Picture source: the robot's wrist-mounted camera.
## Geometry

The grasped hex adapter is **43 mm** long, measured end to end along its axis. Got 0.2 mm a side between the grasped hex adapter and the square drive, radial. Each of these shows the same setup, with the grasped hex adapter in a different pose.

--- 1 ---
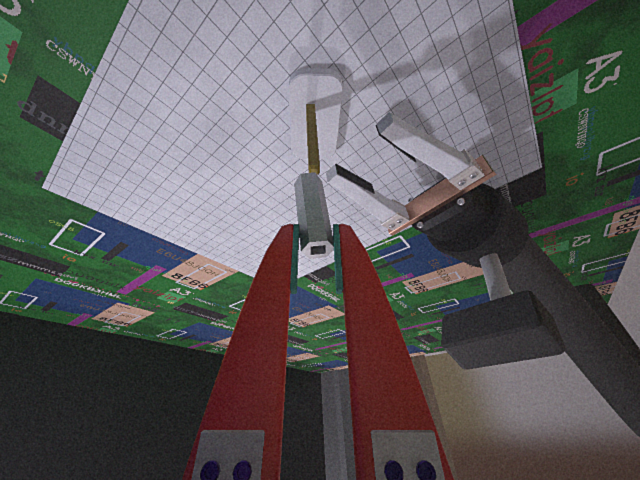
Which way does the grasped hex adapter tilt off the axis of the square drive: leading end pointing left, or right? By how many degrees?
4° left

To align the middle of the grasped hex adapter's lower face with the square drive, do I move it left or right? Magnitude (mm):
3.6 mm right

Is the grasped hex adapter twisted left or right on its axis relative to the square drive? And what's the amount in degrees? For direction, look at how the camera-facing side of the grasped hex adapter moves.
2° left

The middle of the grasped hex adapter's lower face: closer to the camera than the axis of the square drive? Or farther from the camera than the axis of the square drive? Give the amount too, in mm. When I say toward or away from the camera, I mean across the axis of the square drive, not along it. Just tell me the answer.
1.4 mm closer

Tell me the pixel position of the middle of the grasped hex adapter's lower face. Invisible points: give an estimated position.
(308, 182)

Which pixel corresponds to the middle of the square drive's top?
(314, 171)

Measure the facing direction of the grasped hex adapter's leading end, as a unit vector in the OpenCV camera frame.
[-0.11, -0.80, 0.58]

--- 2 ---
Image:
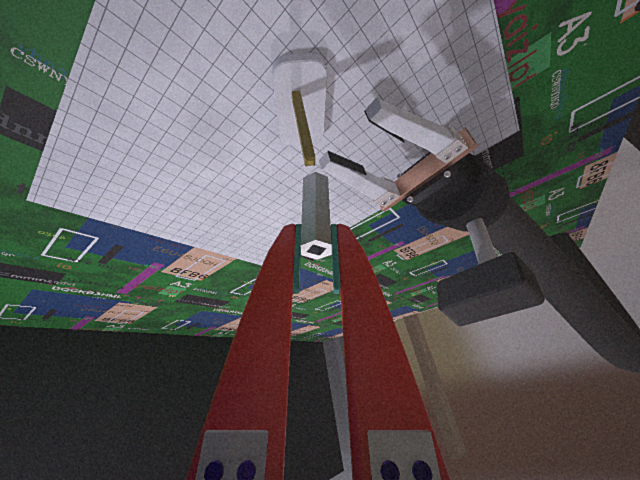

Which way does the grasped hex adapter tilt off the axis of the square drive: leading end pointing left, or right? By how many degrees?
8° right

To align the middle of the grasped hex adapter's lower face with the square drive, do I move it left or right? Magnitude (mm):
0.6 mm left

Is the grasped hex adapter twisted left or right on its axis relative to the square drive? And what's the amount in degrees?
27° right

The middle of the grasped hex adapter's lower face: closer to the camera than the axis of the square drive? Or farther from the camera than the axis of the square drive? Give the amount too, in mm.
3.6 mm closer

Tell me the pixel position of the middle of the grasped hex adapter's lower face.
(315, 182)

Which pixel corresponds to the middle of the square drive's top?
(310, 163)

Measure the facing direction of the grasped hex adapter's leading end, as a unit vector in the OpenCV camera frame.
[0.00, -0.80, 0.60]

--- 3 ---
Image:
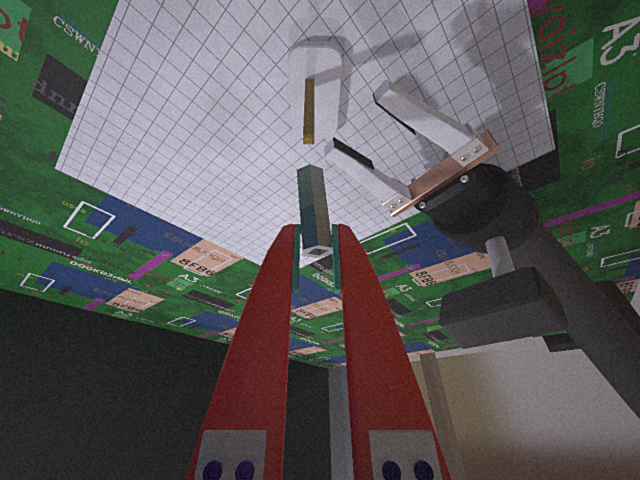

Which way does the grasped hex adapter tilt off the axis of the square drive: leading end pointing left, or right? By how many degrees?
5° left

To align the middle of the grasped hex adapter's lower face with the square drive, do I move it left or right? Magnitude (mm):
0.6 mm left

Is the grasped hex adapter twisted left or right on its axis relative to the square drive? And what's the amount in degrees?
32° right

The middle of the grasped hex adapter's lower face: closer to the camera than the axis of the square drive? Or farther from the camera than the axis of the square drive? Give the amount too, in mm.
3.5 mm farther

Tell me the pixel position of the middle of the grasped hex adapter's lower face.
(309, 173)

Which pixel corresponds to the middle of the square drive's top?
(308, 140)

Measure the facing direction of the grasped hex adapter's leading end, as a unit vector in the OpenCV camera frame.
[-0.09, -0.90, 0.42]

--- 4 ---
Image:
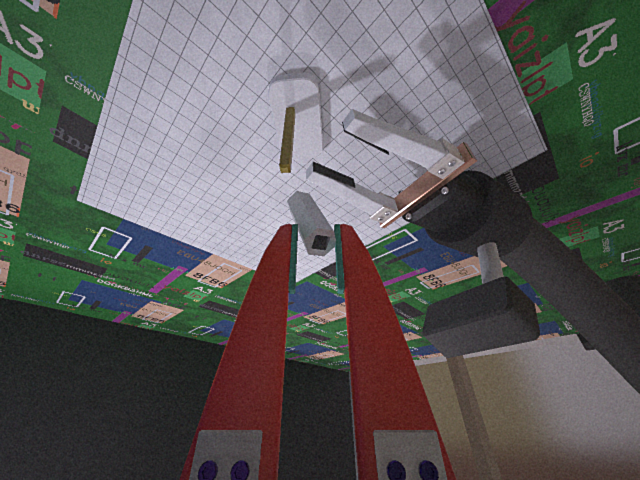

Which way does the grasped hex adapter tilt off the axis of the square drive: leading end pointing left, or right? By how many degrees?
12° left

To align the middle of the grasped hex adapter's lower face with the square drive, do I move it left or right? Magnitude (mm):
9.7 mm left

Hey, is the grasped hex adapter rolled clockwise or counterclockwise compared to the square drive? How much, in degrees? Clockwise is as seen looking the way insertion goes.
25° clockwise

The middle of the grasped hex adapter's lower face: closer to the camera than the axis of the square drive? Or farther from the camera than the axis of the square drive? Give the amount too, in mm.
2.2 mm farther

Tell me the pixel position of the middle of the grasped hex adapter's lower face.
(299, 202)

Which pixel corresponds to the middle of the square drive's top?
(284, 170)

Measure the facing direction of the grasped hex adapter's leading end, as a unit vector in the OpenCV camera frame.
[-0.25, -0.50, 0.83]
